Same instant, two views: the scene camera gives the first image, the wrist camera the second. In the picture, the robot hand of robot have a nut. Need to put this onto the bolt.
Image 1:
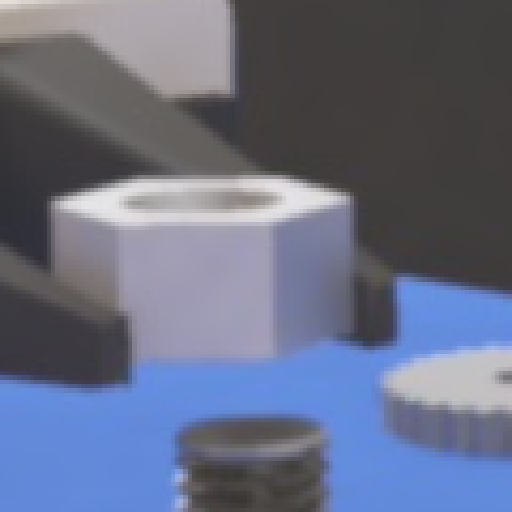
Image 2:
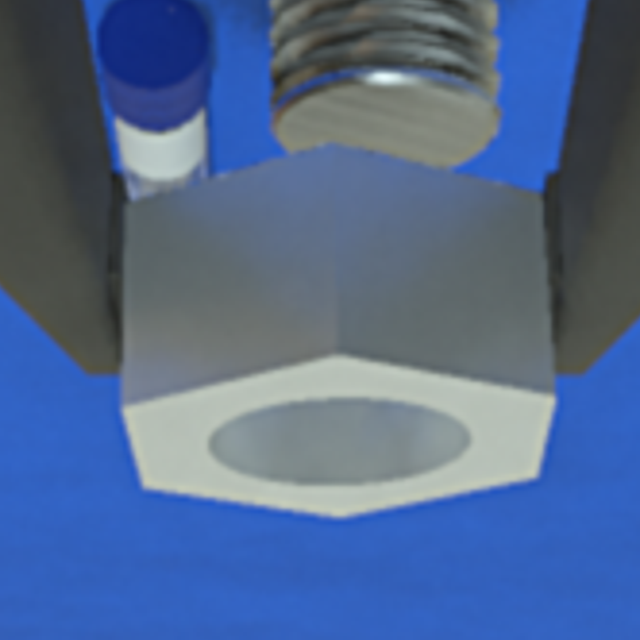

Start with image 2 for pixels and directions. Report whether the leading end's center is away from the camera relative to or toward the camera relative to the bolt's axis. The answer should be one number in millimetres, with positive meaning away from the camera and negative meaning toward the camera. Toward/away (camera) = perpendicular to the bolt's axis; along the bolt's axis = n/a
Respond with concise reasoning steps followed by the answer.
Image 2: leading end at [334, 245], bolt at [384, 132]
Image 1: leading end at [204, 336], bolt at [250, 429]
Let g be the gap along the axis, d the offset away from image 2's camera, and s the offset to the right in image 2
s ≈ -4.2 mm
In image 2 it looks 9.0 mm out along the axis: 0.9 g + 0.44 d + 0.01 s = 9.0
In image 1 it looks 11.7 mm out along the axis: 0.97 g - 0.21 d + 0.11 s = 11.7
Solving: g = 11.8 mm, d = -3.5 mm
Answer: -3.5
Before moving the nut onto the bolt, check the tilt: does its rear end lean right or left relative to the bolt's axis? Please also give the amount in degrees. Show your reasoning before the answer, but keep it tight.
Leading end at [334, 245]
10 mm back along its center line: [337, 360]
If it were straight, that would be at [334, 361]
The difference has a component of 3.2 px right
At about 12.67 px/mm, that's 3.2 / 12.67 = 0.3 mm
Its rear end leans asin(0.3 / 10) = 2° that way, so its leading end points left
Answer: right, 2°
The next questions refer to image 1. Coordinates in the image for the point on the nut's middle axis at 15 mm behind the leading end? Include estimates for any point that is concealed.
[202, 216]
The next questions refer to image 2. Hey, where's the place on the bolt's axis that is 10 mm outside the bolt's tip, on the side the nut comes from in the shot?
[385, 242]
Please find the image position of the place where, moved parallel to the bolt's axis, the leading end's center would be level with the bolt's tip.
[334, 114]
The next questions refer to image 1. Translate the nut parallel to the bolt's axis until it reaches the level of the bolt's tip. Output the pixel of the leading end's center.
[207, 429]
